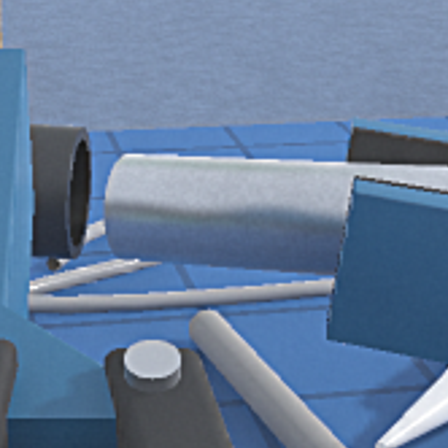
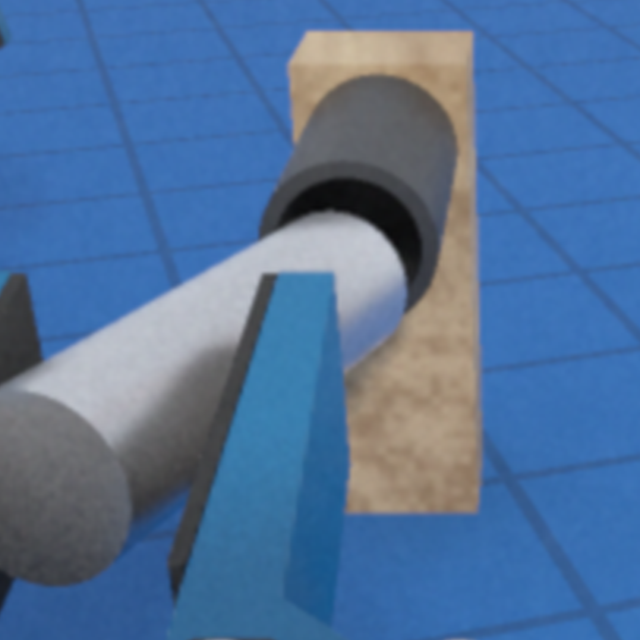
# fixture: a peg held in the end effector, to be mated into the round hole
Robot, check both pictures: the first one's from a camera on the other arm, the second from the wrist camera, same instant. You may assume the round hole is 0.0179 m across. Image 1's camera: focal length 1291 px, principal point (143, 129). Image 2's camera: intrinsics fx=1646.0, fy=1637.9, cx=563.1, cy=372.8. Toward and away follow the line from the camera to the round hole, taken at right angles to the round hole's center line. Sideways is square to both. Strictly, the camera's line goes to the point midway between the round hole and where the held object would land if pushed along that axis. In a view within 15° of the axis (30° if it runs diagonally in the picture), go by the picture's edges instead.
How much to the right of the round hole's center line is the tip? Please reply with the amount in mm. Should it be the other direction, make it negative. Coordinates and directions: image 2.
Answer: 0.0

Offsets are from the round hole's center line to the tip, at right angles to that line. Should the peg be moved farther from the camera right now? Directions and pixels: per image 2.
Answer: No

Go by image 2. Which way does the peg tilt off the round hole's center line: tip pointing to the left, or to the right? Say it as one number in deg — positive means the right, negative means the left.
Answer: +16

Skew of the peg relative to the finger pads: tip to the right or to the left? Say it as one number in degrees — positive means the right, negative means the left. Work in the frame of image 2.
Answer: +15

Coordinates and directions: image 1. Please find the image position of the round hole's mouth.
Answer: (79, 193)

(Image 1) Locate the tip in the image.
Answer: (126, 206)

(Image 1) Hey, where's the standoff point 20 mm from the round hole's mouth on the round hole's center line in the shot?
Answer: (200, 201)

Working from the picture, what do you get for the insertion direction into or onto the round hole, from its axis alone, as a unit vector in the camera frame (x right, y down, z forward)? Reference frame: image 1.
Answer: [-0.99, -0.06, 0.13]

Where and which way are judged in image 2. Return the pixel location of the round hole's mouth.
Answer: (348, 247)

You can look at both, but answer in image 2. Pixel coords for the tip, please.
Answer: (336, 284)

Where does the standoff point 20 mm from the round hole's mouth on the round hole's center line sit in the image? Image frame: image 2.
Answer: (327, 312)

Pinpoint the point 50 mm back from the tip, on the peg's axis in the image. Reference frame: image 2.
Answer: (119, 432)

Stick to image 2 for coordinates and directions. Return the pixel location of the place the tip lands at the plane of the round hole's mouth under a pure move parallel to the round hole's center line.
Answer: (344, 259)

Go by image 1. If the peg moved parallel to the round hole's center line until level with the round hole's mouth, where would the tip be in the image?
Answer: (79, 203)

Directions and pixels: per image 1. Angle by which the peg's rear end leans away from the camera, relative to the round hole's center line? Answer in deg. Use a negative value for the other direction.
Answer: -16

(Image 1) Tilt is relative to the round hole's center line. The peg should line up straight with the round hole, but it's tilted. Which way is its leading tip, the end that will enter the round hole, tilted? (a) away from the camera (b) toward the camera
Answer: a
